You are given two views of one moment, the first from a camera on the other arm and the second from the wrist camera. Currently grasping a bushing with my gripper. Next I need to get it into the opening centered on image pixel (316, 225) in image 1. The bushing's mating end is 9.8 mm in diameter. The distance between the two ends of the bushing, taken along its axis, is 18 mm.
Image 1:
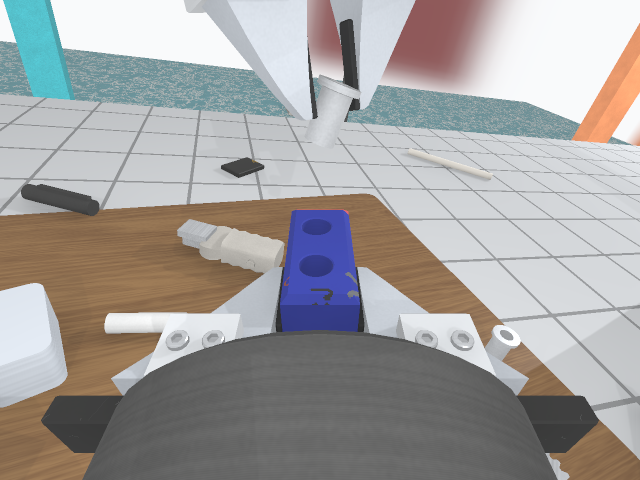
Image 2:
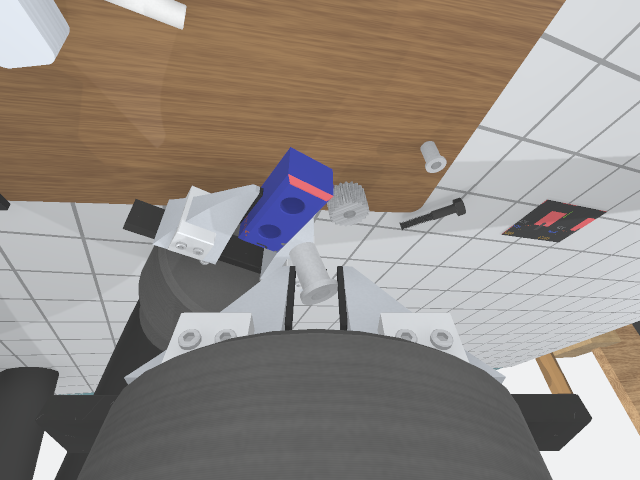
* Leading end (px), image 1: [319, 141]
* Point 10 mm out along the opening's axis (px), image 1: [316, 200]
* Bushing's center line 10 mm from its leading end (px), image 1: [330, 110]
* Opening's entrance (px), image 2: [292, 206]
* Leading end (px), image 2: [302, 250]
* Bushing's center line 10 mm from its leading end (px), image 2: [312, 274]
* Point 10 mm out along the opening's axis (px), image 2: [291, 225]
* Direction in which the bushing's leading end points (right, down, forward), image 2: [-0.36, -0.79, 0.49]
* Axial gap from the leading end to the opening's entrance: 26.7 mm
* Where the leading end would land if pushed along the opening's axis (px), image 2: [304, 196]
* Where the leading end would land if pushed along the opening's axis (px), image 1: [319, 213]

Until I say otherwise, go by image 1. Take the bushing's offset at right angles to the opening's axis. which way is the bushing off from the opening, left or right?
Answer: right

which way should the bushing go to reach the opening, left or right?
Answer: left

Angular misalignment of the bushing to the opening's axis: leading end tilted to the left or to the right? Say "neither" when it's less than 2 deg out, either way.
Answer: Left

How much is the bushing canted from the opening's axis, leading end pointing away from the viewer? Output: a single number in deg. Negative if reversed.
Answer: -7

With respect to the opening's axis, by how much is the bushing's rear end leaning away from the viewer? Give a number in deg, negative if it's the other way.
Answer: 7

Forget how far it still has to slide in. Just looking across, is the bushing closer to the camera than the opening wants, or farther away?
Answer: farther away

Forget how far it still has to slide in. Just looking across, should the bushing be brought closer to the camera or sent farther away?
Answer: closer

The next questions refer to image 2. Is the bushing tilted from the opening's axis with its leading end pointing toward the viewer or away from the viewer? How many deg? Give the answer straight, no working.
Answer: Toward, 4 deg
